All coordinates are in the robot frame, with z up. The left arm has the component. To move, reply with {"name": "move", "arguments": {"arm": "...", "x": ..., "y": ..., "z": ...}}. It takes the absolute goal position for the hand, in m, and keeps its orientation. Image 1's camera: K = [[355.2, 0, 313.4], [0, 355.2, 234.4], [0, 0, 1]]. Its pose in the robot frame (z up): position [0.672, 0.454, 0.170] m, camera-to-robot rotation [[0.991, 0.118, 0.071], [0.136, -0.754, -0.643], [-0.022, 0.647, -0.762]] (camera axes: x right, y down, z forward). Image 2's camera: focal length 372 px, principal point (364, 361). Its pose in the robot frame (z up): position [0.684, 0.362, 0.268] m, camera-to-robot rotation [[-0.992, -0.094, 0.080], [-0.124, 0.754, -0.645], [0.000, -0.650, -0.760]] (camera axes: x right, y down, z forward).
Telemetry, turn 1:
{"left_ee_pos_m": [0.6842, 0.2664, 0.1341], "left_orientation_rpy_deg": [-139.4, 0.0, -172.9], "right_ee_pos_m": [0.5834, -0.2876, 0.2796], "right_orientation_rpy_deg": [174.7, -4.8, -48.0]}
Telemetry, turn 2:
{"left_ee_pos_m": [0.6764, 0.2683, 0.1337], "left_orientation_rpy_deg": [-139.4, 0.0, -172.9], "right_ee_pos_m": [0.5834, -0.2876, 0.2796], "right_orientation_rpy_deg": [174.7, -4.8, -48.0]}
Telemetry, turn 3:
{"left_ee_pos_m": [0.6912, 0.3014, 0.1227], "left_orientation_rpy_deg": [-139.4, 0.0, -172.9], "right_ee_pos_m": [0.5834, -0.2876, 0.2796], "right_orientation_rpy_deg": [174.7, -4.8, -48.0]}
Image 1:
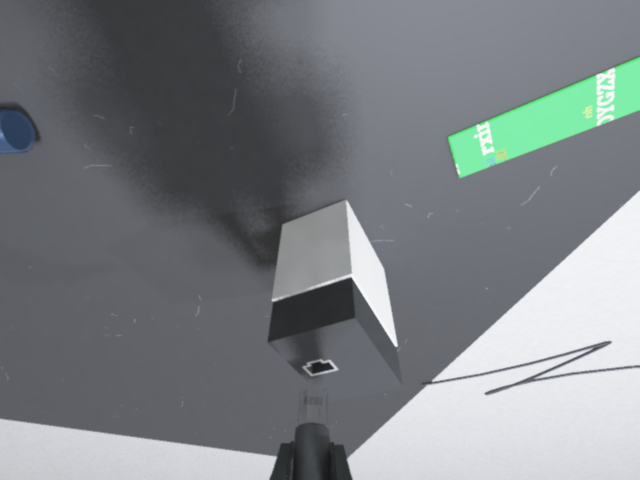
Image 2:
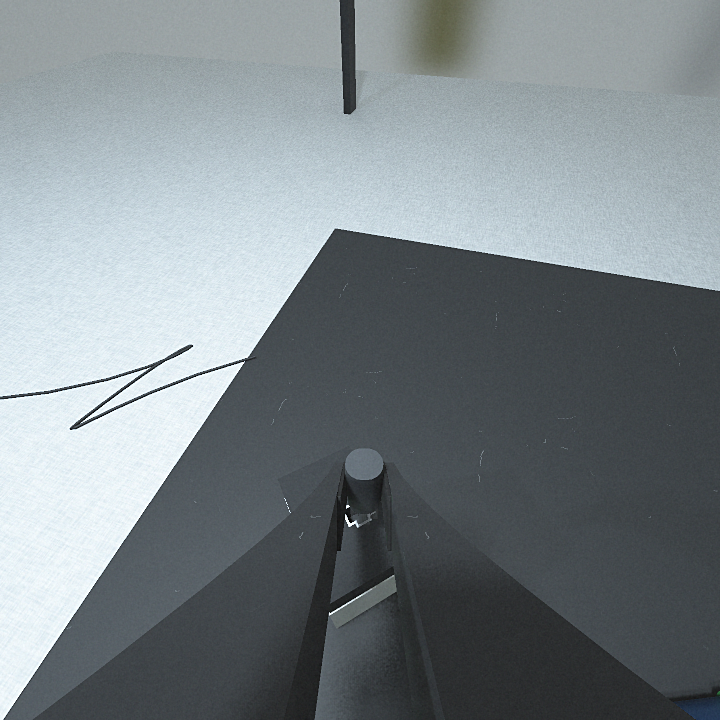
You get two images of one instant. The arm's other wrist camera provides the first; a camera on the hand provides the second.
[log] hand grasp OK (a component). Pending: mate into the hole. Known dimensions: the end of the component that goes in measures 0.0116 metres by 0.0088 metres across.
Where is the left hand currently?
[0.6912, 0.3014, 0.1227]

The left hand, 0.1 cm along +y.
{"name": "move", "arguments": {"arm": "left", "x": 0.6912, "y": 0.3024, "z": 0.1227}}

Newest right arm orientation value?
[174.7, -4.8, -48.0]

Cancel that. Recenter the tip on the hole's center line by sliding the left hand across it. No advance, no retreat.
{"name": "move", "arguments": {"arm": "left", "x": 0.6948, "y": 0.2966, "z": 0.1227}}
